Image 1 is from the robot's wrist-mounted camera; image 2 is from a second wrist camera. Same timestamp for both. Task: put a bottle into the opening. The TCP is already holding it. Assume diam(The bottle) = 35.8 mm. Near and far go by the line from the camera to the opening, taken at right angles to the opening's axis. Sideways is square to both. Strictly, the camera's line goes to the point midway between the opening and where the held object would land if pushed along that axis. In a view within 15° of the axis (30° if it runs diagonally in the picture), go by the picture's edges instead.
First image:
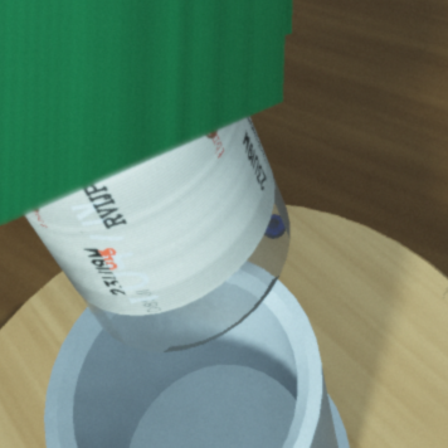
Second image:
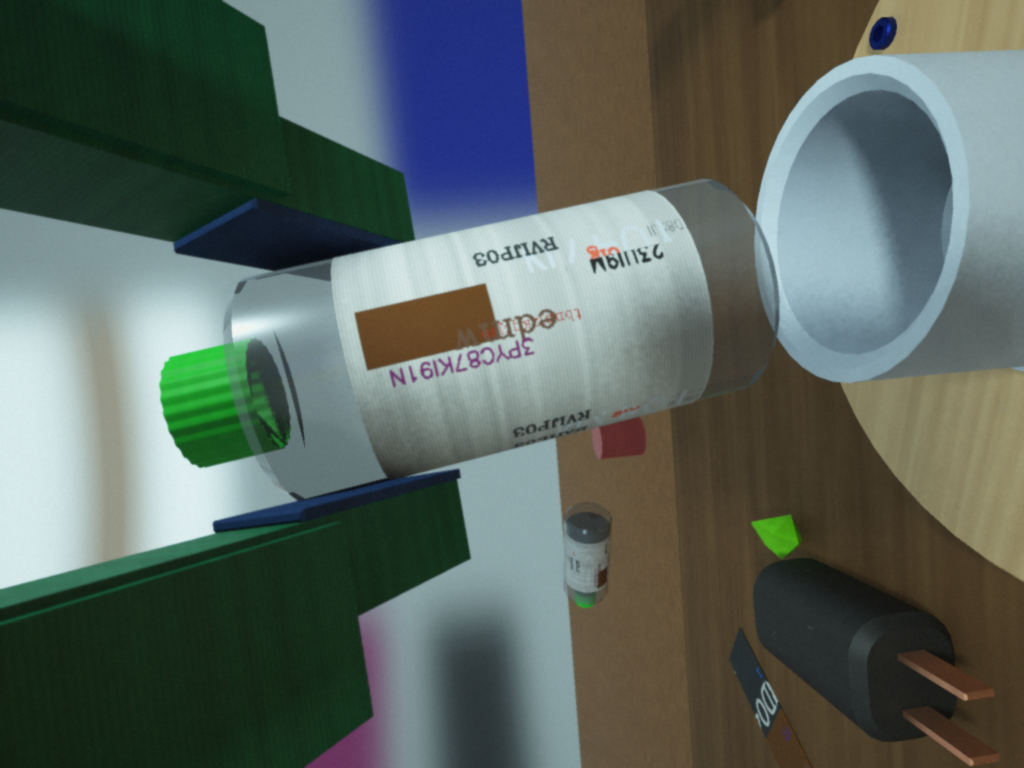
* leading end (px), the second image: (723, 285)
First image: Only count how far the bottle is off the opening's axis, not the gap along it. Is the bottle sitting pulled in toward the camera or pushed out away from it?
Pushed out away from the camera, 12.6 mm.
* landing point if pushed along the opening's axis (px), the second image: (781, 281)
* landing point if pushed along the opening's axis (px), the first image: (202, 288)
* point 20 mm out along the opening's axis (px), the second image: (703, 239)
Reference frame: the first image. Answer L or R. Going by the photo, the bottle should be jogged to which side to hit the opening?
L
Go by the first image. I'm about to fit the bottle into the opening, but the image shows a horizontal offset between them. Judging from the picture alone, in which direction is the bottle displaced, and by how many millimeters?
Right, 8.6 mm.
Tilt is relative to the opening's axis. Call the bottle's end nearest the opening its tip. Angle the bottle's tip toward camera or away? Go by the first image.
away
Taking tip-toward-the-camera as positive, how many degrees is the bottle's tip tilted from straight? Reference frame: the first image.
7 degrees
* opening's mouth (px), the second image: (834, 230)
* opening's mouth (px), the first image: (181, 378)
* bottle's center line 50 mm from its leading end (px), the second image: (435, 353)
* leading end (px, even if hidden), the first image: (190, 254)
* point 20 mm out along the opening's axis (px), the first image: (152, 311)
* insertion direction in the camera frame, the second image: [0.99, -0.09, 0.10]
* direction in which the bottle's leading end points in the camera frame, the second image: [0.97, -0.24, 0.10]
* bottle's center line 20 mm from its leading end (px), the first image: (148, 174)
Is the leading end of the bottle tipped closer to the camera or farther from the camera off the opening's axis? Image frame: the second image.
farther
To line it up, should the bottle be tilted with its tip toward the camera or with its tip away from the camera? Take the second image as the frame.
Tilt it 2° with its tip toward the camera.
